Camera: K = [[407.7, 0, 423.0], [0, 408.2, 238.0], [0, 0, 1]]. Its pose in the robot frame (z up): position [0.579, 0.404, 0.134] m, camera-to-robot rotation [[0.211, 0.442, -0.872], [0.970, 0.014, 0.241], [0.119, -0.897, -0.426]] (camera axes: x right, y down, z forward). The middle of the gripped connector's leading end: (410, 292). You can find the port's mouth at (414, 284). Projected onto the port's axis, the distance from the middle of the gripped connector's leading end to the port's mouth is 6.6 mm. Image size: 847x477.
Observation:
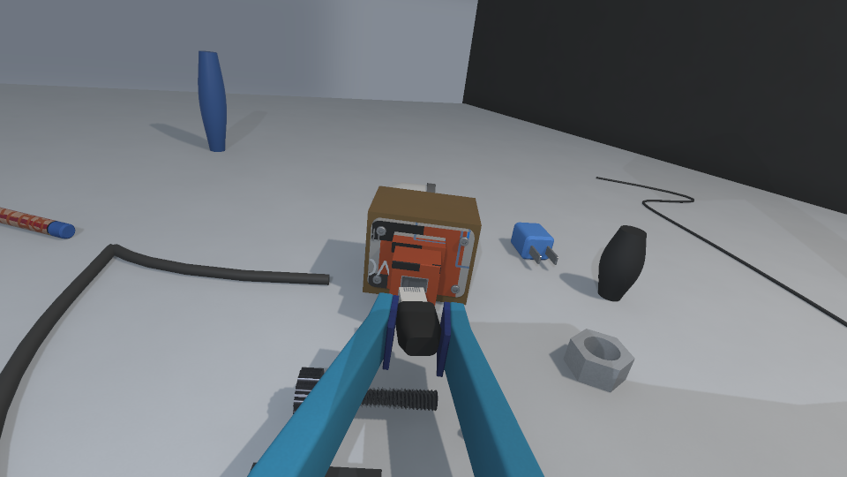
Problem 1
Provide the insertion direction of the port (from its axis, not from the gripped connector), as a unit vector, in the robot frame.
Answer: [-0.97, 0.25, 0.00]

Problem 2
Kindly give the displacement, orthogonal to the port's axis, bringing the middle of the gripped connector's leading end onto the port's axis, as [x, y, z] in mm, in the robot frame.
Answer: [0.3, 1.2, 0.8]

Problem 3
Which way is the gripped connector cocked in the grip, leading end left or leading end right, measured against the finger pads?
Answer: left

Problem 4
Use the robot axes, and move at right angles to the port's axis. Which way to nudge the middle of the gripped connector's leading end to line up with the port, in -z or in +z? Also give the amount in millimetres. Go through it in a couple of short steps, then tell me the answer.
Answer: Move right ≈ 1.3 mm, along [0.25, 0.97, 0.01]
Move away from the camera ≈ -0.8 mm, along [0.00, 0.01, -1.00]
z: 1.3 × 0.01 + -0.8 × -1.0 = 0.8 mm
Answer: +z, 0.8 mm

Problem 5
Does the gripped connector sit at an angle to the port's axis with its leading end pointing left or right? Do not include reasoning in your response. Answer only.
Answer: left

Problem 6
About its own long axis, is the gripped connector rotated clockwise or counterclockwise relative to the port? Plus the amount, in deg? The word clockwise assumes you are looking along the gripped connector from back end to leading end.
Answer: clockwise, 1°
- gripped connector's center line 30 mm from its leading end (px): (419, 334)
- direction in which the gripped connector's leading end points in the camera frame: [-0.15, -0.45, 0.88]
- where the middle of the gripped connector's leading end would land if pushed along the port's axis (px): (411, 285)
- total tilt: 11°
